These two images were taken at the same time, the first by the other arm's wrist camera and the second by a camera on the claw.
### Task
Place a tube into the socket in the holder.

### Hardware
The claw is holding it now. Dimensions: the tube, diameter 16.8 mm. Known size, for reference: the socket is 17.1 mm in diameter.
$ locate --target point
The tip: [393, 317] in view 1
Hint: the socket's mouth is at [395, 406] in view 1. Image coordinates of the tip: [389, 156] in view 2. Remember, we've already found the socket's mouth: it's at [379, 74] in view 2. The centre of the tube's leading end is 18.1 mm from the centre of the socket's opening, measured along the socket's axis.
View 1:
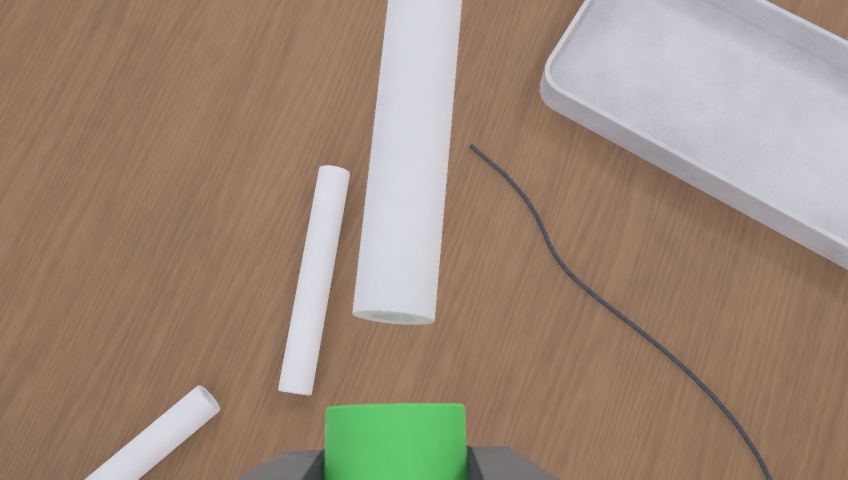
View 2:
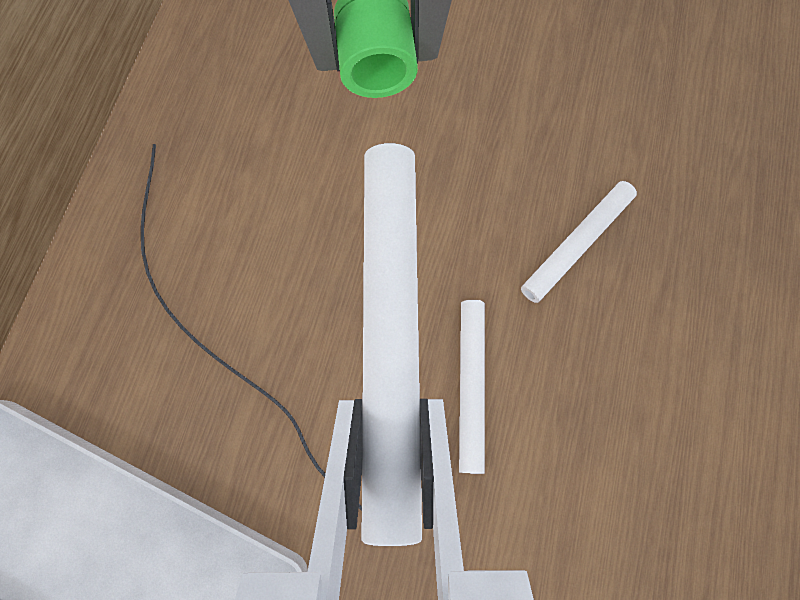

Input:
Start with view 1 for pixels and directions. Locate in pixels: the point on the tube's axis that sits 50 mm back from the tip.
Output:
[415, 93]
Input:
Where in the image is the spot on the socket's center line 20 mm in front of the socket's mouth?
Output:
[394, 292]
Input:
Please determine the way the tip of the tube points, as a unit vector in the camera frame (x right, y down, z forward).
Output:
[-0.09, 0.97, -0.25]
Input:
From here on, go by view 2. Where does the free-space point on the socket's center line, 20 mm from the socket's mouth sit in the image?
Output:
[386, 131]
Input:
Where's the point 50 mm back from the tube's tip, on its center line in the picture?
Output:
[390, 302]
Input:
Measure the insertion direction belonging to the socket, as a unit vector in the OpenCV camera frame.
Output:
[-0.12, -0.96, 0.26]
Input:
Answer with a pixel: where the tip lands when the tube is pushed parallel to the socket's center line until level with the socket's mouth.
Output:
[383, 109]
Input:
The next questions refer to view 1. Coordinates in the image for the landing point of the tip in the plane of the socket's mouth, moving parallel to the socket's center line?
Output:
[394, 408]
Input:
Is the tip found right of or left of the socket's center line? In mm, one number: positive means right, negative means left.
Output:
0
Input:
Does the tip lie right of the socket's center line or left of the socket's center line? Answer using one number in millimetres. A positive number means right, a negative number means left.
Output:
0
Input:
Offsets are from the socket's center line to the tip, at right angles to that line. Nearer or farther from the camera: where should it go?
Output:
nearer
